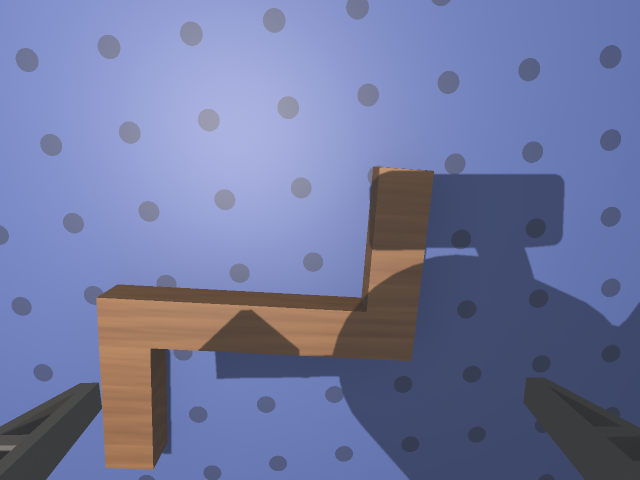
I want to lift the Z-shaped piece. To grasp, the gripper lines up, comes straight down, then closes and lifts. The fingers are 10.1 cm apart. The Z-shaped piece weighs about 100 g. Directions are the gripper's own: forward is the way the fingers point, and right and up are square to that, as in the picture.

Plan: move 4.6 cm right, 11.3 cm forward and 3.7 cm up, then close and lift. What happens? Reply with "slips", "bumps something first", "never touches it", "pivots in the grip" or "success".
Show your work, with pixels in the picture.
Open fingertips: (303, 194) and (503, 194)
Their height above the table: 1.1 cm
Way in: clear.
The fingers overlap it by 1.1 cm from their tips.
Width at the pads: 2.5 cm
Once gripped, the pads press on it about 5° from head-on.
Weight: about 100 g
Center of mass: (260, 321), 9.8 cm horizontally from the middle of where it's gripped
The pads can hold that.
Answer: success
